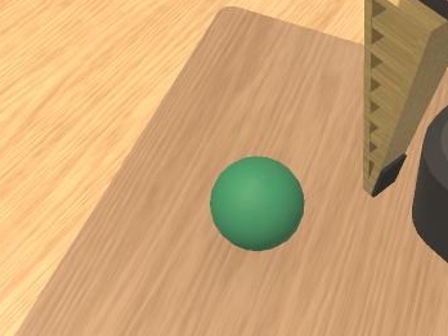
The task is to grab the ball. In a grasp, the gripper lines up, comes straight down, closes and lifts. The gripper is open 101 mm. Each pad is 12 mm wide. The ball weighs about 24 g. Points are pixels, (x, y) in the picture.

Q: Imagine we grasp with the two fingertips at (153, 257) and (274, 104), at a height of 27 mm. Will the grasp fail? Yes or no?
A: Yes
